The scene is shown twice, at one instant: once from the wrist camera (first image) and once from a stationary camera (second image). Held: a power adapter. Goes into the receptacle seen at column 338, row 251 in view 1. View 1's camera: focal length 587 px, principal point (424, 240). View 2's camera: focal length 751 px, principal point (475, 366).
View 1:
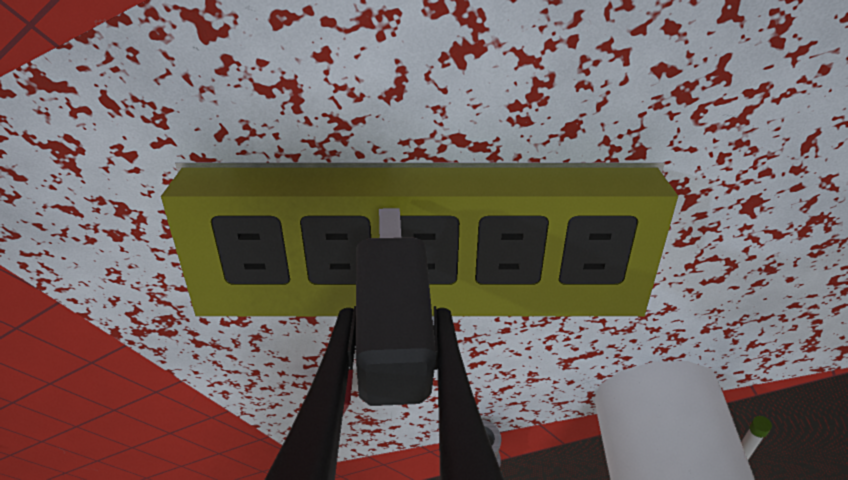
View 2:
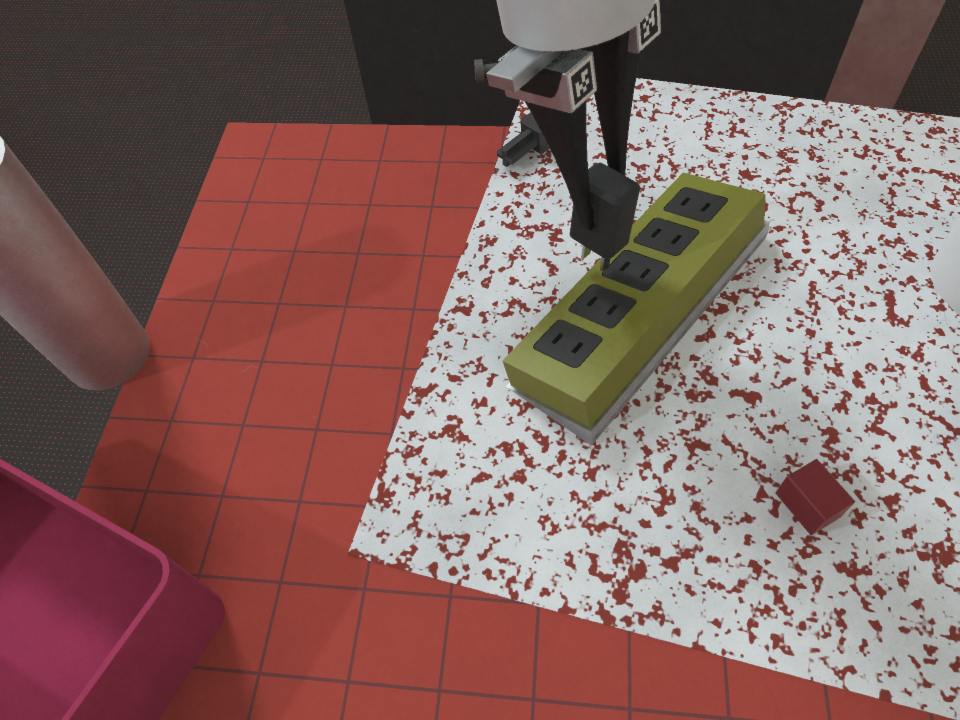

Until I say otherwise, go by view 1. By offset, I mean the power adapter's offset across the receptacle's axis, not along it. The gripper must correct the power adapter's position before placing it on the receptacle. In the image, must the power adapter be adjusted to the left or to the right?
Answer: To the left

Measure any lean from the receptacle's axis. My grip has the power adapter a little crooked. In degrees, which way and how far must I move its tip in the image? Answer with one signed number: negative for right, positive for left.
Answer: -7°

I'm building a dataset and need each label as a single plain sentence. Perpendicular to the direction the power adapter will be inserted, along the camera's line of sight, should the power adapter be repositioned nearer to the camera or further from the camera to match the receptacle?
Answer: It should be repositioned further from the camera.

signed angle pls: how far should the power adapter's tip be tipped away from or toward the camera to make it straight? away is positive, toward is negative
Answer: +13°

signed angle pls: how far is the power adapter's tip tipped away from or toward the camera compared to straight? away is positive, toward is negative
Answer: -13°

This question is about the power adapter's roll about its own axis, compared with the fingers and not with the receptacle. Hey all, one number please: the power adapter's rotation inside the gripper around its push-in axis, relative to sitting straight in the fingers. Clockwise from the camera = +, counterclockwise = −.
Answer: 3°

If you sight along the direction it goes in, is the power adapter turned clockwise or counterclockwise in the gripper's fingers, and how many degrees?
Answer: Clockwise, 3 degrees

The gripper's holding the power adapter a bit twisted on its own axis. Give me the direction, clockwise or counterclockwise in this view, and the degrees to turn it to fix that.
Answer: Counterclockwise, 3°
